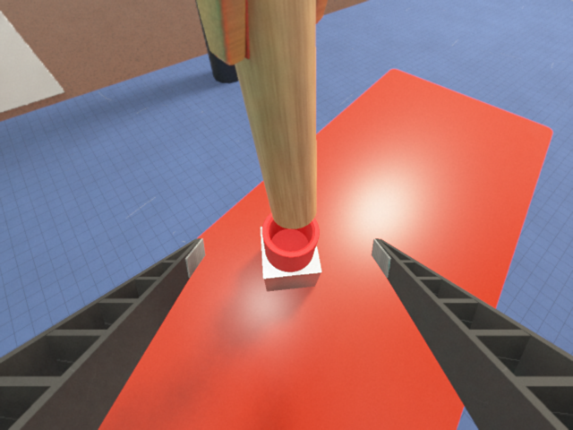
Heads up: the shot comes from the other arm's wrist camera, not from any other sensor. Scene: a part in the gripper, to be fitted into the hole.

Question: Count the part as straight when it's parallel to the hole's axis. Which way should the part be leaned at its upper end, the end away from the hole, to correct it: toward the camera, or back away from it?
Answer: Toward the camera
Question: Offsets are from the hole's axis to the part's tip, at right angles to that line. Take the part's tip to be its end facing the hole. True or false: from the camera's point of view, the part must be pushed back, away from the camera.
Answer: True
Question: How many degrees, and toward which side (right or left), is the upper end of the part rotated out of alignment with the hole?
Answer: 7° to the left
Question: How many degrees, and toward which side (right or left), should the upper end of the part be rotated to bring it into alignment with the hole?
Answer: 7° to the right
